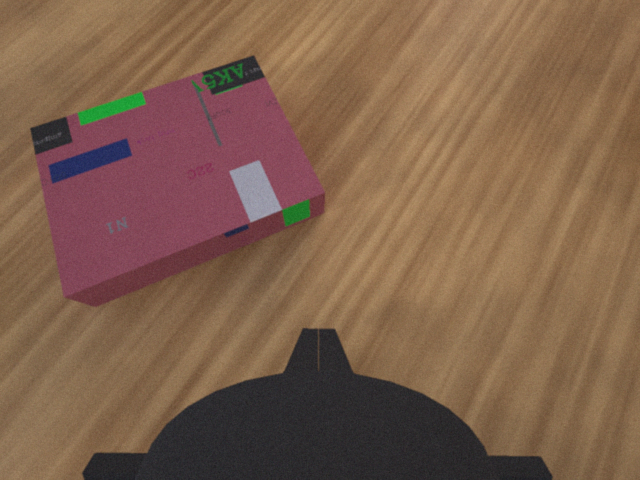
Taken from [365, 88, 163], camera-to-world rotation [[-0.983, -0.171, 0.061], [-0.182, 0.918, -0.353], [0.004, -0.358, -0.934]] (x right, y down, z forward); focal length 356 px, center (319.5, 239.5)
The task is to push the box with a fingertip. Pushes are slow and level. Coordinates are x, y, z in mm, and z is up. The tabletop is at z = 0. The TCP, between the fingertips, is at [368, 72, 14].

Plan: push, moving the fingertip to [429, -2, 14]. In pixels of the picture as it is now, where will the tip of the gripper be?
[224, 159]

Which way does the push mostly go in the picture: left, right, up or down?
up

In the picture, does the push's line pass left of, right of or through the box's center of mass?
Right of it

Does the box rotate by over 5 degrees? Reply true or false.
true

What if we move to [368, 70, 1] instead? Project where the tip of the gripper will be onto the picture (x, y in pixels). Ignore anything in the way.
[319, 332]

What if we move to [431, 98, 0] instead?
[163, 371]
